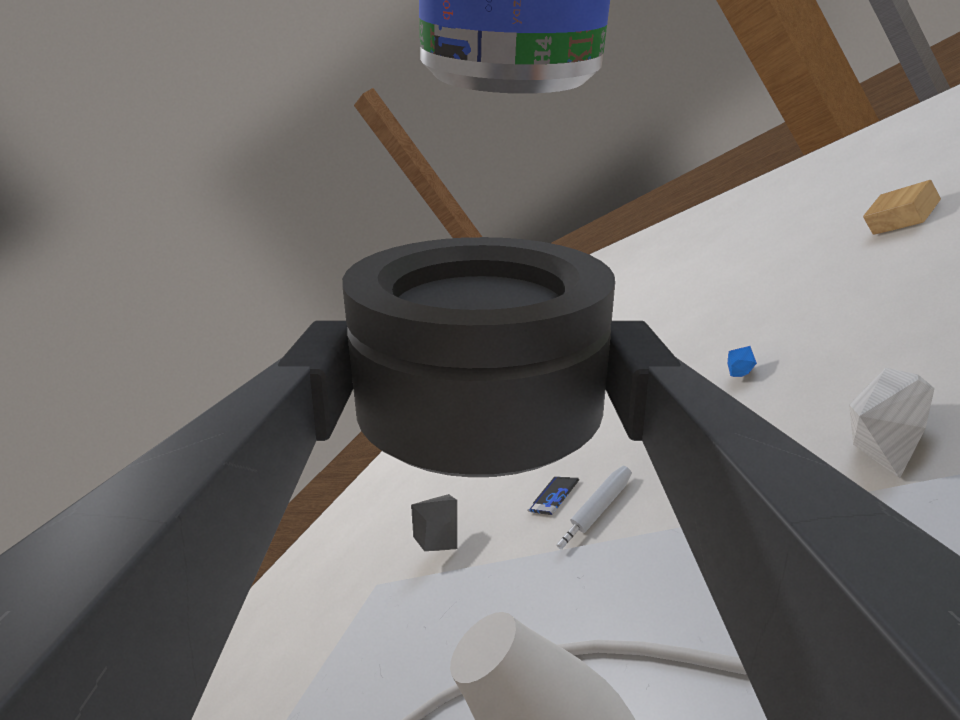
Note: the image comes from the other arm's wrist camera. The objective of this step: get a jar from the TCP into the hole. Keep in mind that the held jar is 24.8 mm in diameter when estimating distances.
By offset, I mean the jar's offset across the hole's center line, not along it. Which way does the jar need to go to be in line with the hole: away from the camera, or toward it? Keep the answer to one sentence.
It needs to go toward the camera.
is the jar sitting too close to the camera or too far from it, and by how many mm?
too far from the camera, 5.9 mm
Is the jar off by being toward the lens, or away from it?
Away from the lens, 5.9 mm.
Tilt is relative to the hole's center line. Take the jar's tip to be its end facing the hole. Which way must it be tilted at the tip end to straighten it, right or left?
right
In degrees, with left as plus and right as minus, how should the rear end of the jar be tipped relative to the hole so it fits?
+2.1°
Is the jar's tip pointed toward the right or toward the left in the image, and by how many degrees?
Toward the left, 2.1°
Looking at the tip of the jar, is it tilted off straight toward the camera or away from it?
Away
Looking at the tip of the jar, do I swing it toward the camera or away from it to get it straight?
Toward
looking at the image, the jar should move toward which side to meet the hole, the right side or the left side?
the left side
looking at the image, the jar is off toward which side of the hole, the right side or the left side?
the right side
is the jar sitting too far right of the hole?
yes
